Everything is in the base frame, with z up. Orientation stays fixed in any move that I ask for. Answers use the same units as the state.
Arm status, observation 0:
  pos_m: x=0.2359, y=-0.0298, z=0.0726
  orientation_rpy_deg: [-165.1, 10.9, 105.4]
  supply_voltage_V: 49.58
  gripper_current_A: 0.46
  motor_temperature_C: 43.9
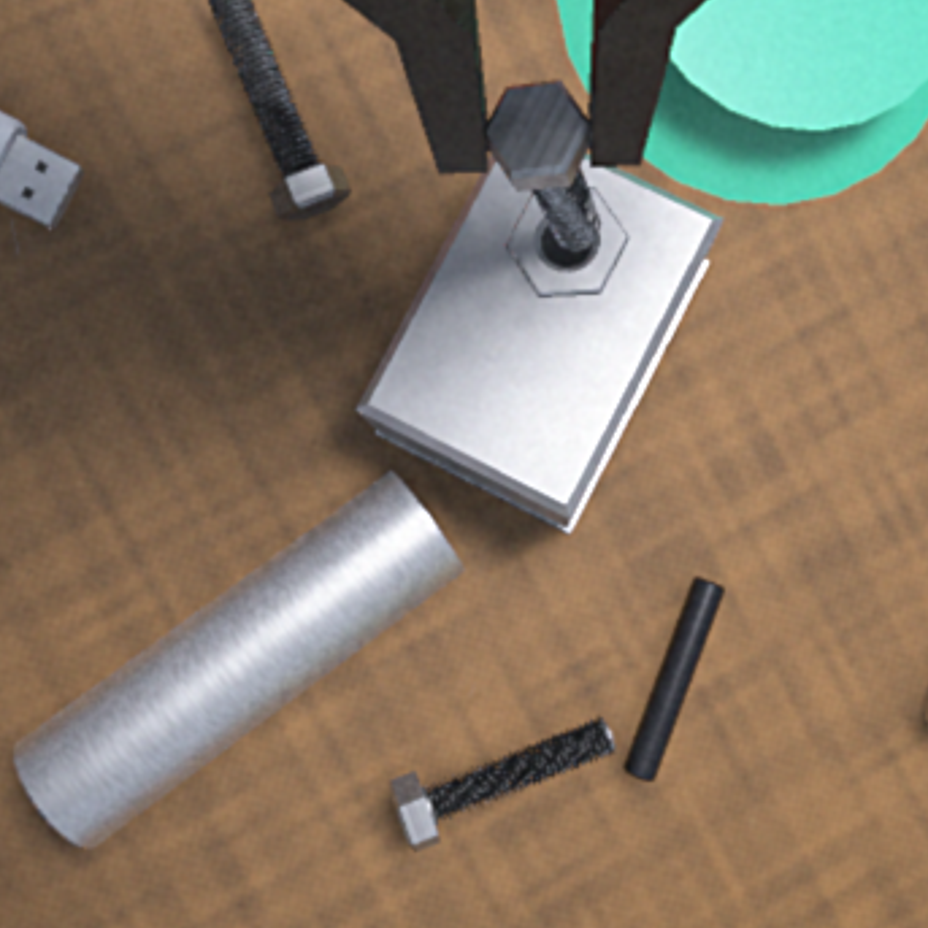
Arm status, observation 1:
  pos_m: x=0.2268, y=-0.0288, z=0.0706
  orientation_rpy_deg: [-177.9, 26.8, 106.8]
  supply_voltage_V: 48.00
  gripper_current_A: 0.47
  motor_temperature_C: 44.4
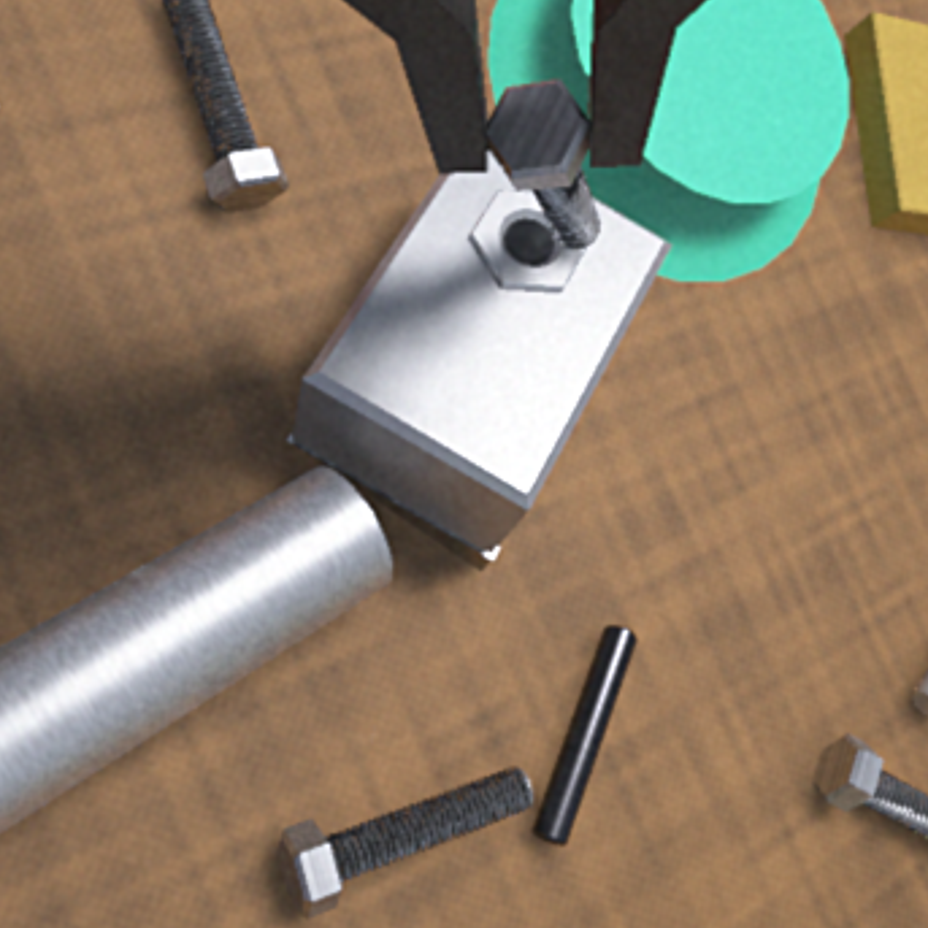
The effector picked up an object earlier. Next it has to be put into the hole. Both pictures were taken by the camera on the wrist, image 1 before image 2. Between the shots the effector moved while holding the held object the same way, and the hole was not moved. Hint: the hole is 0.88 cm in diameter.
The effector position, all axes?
x=0.2268, y=-0.0288, z=0.0706
